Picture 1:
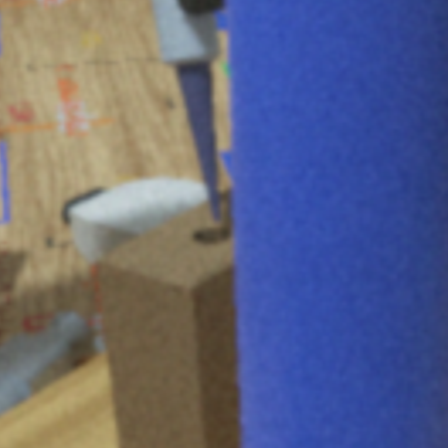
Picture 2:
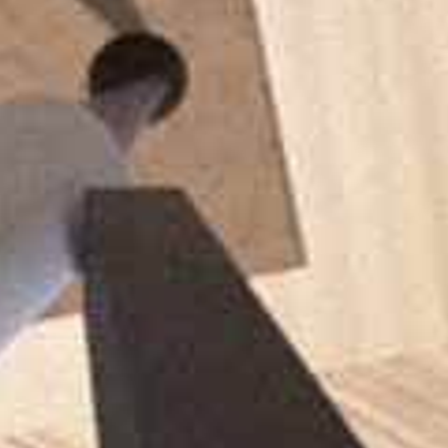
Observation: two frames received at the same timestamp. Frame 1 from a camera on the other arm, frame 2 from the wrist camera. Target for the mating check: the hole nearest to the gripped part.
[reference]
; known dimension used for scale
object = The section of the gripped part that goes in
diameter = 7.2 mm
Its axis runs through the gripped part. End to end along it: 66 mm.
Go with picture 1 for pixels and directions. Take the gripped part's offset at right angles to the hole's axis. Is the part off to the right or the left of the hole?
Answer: It's off to the right.
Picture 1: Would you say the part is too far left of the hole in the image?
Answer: No
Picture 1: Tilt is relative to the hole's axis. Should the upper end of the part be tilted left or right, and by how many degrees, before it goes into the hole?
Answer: Right, 5 degrees
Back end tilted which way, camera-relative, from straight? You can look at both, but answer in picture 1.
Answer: Away from the camera.
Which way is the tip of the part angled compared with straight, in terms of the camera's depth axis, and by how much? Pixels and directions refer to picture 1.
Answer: Toward the camera, 20°
